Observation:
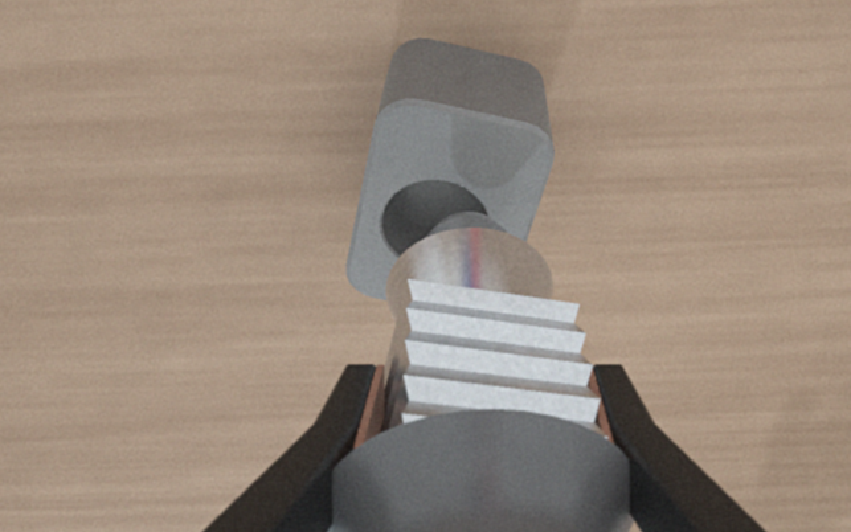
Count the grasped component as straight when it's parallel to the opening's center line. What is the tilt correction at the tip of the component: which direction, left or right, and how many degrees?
Right, 3°
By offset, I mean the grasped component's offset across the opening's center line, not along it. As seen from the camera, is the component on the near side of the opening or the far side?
near
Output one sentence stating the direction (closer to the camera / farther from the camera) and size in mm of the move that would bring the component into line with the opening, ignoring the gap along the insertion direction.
Move it 3.7 mm farther from the camera.
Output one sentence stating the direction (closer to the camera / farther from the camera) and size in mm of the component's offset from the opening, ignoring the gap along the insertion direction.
The component is 3.7 mm closer to the camera.
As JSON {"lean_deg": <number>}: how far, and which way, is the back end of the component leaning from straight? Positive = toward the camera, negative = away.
{"lean_deg": -3}
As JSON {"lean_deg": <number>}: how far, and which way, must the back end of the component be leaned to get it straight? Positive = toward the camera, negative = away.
{"lean_deg": 3}
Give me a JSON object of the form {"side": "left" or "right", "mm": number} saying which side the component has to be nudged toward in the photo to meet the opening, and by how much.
{"side": "left", "mm": 7.5}
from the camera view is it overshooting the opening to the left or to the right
to the right
